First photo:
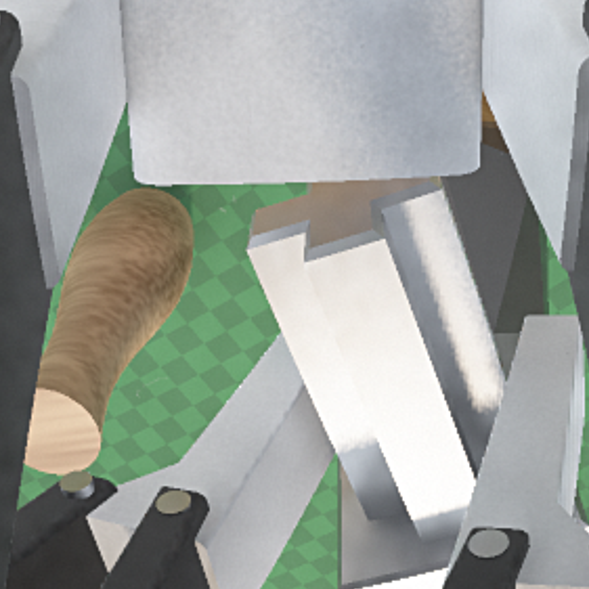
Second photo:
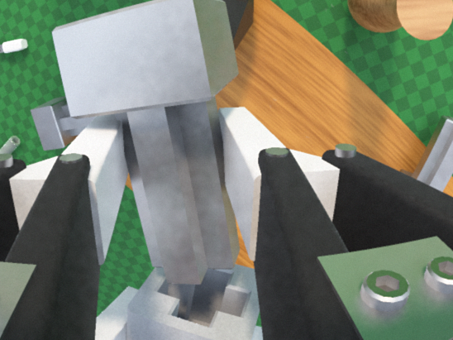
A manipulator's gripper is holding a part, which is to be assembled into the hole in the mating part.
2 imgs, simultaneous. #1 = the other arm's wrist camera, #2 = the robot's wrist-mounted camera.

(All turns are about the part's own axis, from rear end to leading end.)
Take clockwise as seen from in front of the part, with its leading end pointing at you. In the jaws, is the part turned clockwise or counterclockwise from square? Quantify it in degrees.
20 degrees counterclockwise

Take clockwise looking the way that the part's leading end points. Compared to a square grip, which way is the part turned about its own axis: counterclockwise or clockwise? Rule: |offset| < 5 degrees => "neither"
Clockwise

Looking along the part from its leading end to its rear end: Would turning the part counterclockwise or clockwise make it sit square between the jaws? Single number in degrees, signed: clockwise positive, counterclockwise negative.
+20

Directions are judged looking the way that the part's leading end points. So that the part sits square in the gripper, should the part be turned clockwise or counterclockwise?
Counterclockwise

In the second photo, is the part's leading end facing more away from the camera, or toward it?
Away

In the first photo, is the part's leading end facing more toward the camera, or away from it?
Toward
